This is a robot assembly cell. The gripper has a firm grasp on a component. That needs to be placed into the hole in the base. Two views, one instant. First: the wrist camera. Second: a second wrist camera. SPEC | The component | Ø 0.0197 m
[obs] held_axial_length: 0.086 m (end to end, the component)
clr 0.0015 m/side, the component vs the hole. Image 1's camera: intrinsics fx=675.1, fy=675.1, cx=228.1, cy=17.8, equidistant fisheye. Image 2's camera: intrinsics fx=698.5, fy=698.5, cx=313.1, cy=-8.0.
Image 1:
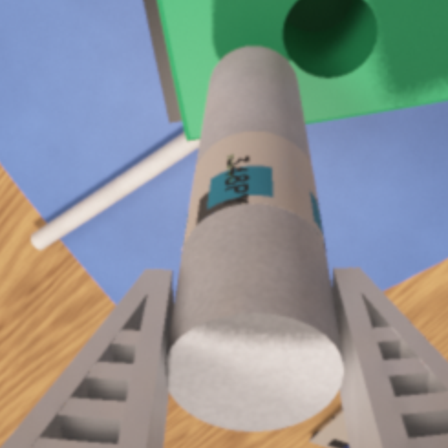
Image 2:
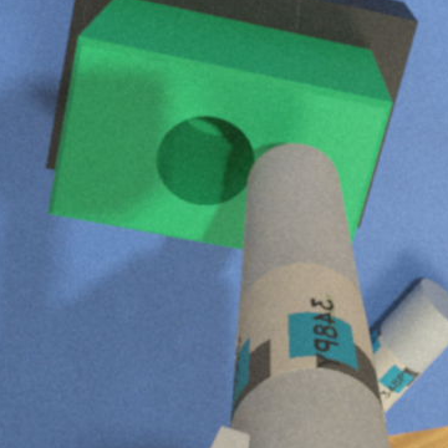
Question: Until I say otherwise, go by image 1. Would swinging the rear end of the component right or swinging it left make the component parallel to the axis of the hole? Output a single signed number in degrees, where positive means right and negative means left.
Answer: 0

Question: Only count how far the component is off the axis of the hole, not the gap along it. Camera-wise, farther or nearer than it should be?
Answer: Farther

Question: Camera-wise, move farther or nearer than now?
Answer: Nearer

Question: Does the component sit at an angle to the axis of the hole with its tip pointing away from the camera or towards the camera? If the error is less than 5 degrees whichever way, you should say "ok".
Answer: ok
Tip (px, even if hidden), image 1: (253, 87)
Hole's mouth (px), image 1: (330, 33)
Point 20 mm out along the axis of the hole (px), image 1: (341, 61)
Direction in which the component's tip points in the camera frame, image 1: [0.03, -0.28, 0.96]
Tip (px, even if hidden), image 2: (293, 183)
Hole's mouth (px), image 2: (205, 161)
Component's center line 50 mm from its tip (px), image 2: (303, 352)
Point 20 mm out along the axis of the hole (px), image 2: (196, 207)
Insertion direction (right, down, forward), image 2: [-0.05, -0.23, 0.97]
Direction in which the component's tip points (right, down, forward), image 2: [-0.06, -0.23, 0.97]
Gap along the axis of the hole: 13 mm
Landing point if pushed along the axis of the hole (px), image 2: (292, 156)
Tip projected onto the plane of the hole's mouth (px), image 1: (253, 67)
